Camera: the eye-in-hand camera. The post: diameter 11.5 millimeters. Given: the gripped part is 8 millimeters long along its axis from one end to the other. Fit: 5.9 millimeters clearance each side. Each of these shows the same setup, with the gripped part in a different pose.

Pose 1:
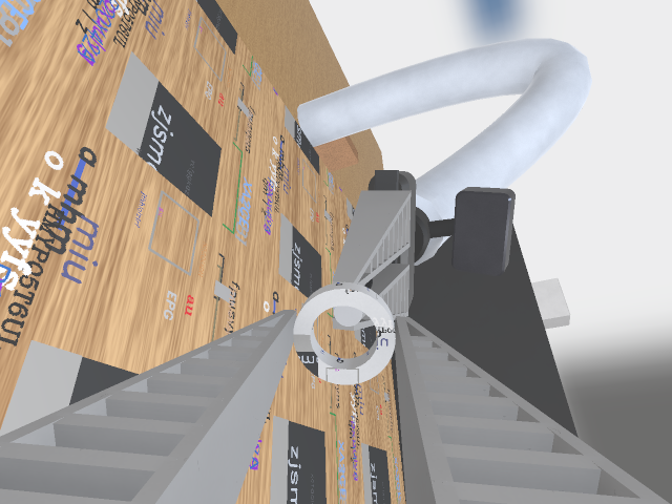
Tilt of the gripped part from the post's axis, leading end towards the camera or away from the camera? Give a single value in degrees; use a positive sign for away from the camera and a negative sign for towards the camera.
0
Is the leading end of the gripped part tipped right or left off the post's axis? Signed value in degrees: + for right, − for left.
0
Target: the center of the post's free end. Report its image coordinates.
[348, 313]
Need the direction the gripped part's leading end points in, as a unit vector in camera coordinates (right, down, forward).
[0.09, -0.21, 0.97]

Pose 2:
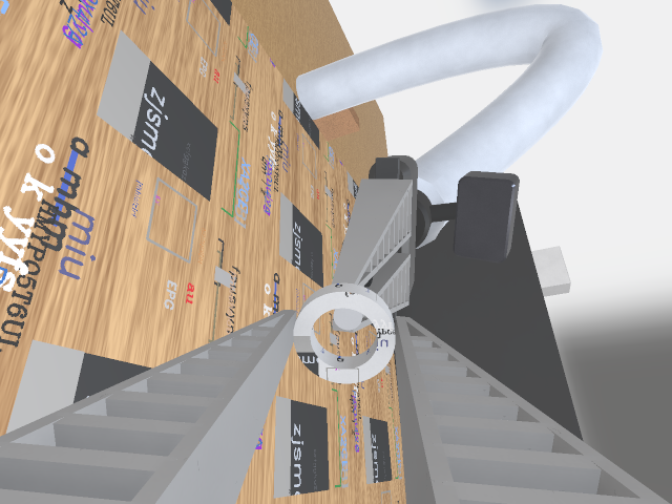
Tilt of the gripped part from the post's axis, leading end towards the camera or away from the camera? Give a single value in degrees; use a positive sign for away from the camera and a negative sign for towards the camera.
0
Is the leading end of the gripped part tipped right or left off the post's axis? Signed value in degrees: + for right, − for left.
0
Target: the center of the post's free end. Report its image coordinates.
[347, 317]
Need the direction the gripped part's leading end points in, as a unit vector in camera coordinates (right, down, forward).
[0.09, -0.29, 0.95]

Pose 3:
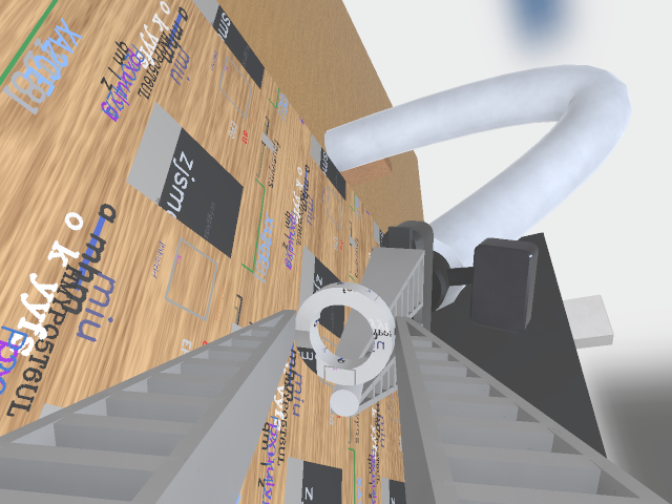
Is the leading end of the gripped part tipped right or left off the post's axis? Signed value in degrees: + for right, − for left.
8
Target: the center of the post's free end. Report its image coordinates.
[344, 403]
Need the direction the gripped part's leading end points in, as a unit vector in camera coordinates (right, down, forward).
[0.31, -0.18, 0.94]

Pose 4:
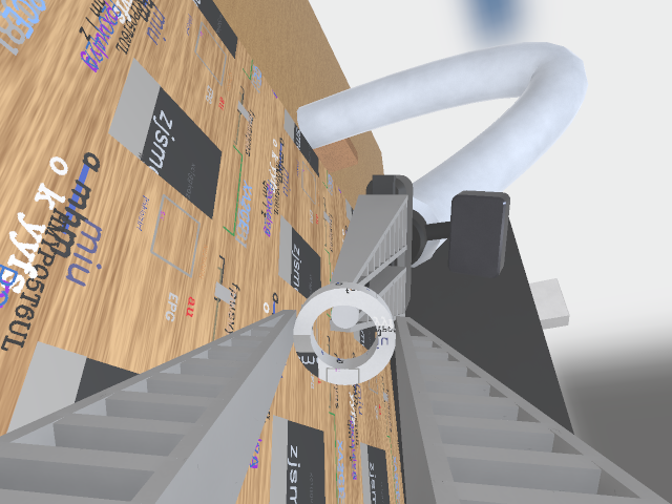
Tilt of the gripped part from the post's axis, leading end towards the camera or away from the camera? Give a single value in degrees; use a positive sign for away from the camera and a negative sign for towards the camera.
1
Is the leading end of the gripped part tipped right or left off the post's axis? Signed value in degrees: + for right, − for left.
-2
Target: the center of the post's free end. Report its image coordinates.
[344, 315]
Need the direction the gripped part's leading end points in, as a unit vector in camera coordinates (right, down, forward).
[0.05, -0.19, 0.98]

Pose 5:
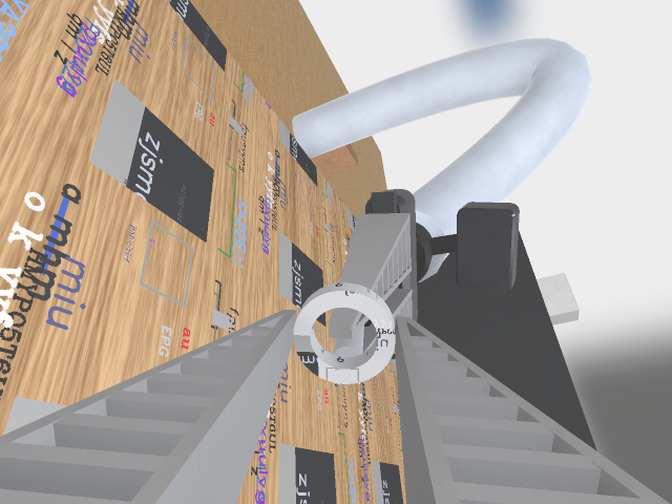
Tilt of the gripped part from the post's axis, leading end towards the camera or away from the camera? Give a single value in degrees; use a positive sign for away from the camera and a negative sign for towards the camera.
-3
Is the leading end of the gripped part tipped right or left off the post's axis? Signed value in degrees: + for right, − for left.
0
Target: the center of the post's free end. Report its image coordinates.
[346, 360]
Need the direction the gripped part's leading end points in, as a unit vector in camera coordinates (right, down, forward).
[0.10, -0.26, 0.96]

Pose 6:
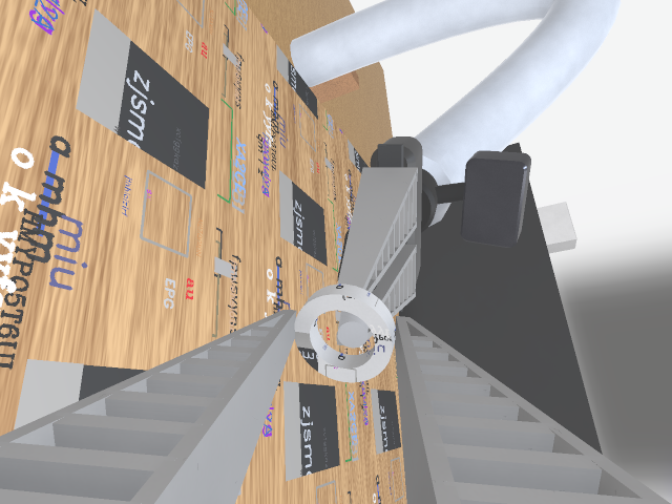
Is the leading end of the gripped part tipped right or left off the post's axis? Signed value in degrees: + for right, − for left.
11
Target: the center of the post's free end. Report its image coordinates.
[352, 335]
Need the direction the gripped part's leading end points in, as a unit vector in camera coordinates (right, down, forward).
[0.28, -0.36, 0.89]

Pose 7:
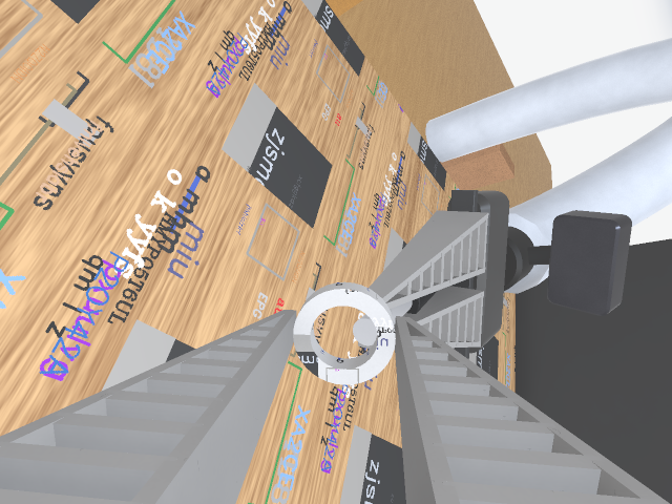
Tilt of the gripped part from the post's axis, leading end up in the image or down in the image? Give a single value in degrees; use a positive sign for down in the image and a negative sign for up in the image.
-2
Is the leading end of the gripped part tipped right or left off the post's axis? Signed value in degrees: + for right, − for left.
-21
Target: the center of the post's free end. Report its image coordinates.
[365, 332]
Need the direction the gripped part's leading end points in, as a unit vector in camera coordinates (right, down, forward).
[0.09, -0.21, 0.97]

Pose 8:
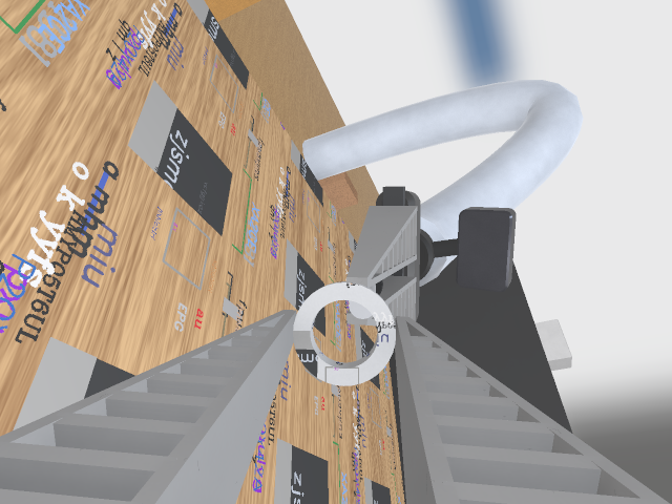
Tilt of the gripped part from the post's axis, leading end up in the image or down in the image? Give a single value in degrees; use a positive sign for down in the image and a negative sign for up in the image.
8
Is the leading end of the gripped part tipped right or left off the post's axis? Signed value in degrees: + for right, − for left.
-1
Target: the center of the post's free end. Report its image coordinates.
[362, 305]
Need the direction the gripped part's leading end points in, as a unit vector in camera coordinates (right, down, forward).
[0.06, 0.02, 1.00]
